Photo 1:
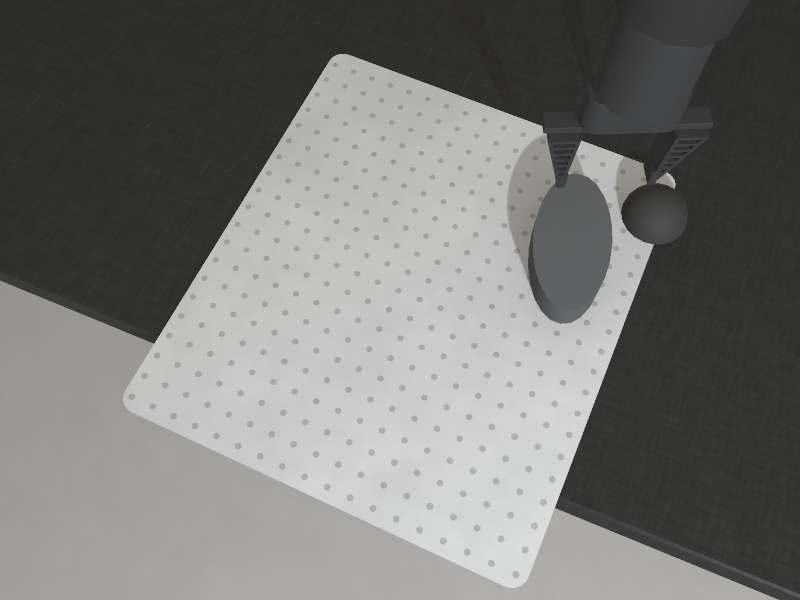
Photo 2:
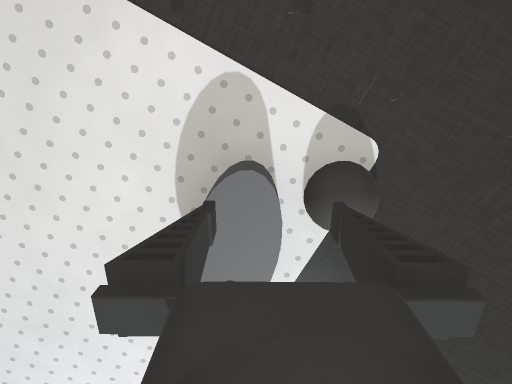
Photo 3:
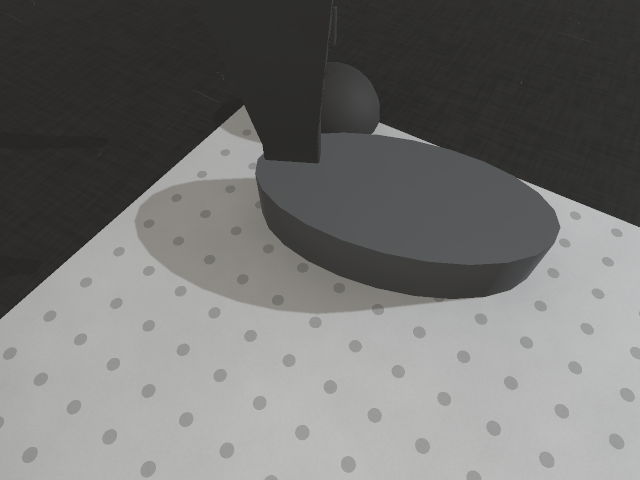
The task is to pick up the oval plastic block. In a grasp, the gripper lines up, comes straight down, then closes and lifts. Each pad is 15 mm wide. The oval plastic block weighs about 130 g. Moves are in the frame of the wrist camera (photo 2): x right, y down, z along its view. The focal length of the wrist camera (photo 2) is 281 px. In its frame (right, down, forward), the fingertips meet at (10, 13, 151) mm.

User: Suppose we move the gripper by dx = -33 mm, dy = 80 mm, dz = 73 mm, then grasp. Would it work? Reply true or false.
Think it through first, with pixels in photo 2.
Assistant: Open fingertips: (187, 309) and (265, 309)
Their height above the table: 9 mm
Way in: clear.
The fingers overlap it by 16 mm from their tips.
They meet a corner or a slope.
That's too steep for friction to hold.
Answer: false
